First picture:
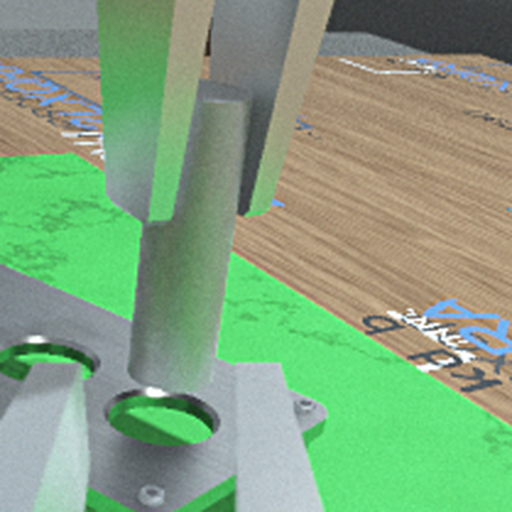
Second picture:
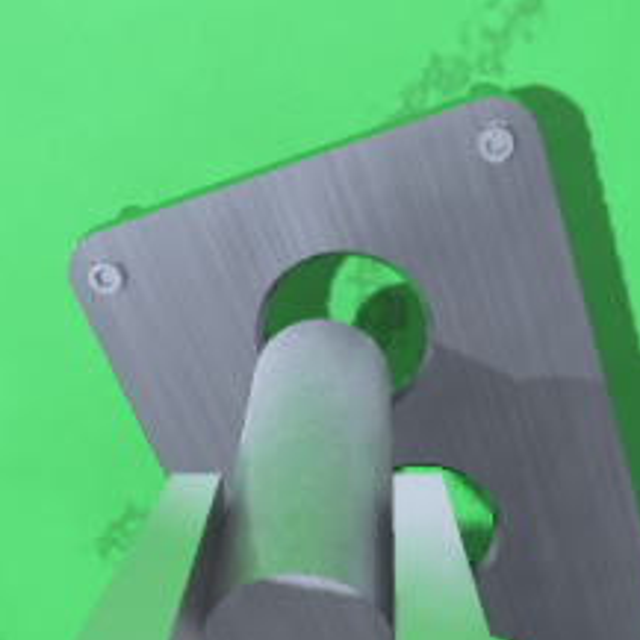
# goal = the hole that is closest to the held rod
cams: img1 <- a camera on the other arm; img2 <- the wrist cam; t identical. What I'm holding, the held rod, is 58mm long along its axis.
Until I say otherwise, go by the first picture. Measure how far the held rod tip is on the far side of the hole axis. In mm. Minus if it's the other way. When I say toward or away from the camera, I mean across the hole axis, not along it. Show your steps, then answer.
The first picture: leading end at (170, 372), hole at (162, 415)
The second picture: leading end at (322, 382), hole at (345, 337)
Let g be the gap along the axis, d the offset away from the first picture's camera, and s the offset to the right in the first picture
s ≈ 0.6 mm
In the first picture it looks 9.1 mm out along the axis: 0.88 g + 0.48 d = 9.1
In the second picture it looks 6.0 mm out along the axis: 0.4 g + 0.78 d - 0.48 s = 6.0
Solving: g = 8.3 mm, d = 3.8 mm
Answer: +3.8
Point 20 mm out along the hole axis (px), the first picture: (172, 328)
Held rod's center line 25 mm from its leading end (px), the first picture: (184, 259)
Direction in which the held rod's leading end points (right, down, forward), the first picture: [-0.13, 0.86, 0.49]
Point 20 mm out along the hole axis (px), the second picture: (341, 403)
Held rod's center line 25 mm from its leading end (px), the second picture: (314, 477)
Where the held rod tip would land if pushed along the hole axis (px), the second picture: (325, 357)
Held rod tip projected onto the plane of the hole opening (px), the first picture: (166, 407)

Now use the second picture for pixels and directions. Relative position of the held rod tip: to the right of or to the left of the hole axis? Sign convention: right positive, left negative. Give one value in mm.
-2.5

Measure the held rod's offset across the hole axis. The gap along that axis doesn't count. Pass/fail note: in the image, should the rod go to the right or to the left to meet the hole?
To the right
